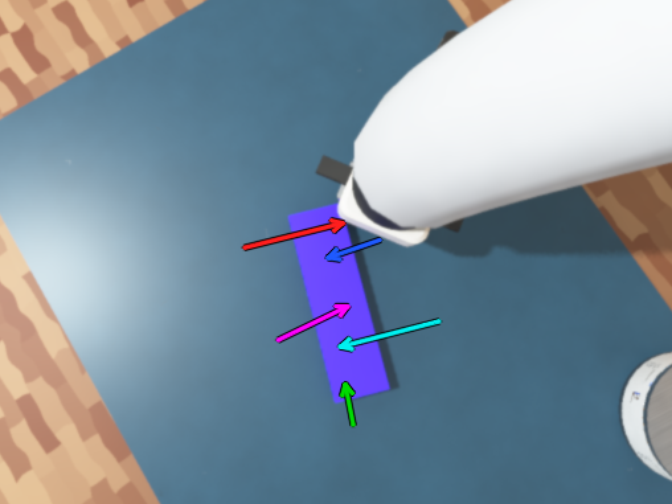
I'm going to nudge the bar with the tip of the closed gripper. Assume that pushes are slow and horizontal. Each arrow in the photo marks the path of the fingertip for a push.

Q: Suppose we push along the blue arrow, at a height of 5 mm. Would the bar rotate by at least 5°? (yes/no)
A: yes
